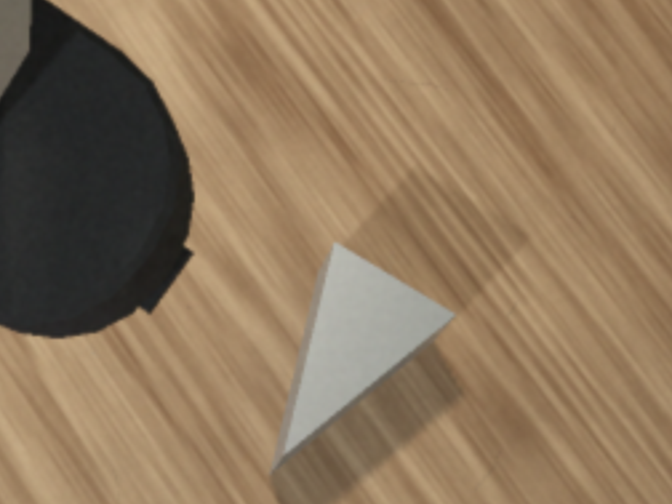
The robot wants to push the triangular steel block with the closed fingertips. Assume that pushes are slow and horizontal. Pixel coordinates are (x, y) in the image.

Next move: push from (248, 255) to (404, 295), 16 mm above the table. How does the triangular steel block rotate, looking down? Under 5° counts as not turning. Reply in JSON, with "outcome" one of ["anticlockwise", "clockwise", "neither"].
{"outcome": "clockwise"}
